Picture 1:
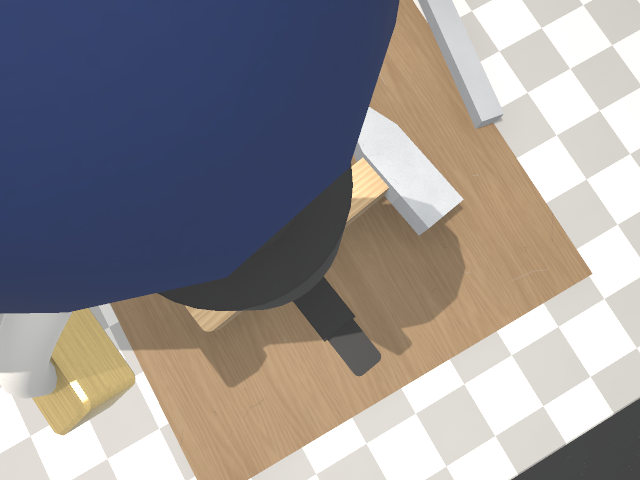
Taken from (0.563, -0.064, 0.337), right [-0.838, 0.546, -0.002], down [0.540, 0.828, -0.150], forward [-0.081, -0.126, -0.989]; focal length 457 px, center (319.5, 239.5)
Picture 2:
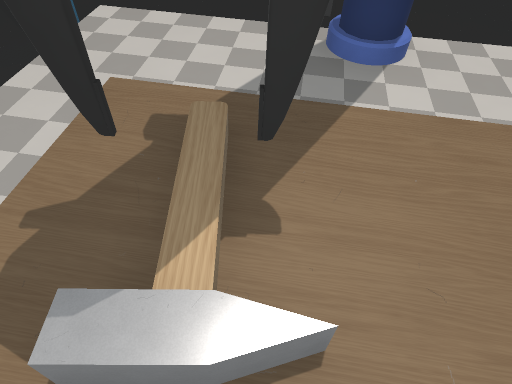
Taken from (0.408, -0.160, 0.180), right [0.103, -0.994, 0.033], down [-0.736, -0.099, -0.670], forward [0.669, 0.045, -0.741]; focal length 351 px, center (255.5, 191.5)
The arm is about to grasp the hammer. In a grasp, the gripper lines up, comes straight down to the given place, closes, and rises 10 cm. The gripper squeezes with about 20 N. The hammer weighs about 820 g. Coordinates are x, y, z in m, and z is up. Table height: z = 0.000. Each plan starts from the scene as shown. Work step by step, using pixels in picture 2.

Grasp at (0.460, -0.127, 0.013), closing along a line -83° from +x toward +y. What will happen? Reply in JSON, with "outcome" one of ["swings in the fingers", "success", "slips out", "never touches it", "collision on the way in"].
Open fingertips: (90, 346) and (273, 346)
Their height above the table: 0.013 m
Way in: a finger hits the hammer at (277, 326).
Answer: {"outcome": "collision on the way in"}

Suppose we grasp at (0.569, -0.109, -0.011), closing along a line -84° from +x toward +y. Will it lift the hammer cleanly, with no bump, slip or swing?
Open fingertips: (140, 196) and (257, 199)
Their height above the table: -0.011 m
Way in: a finger hits the table at (260, 192).
Answer: No.
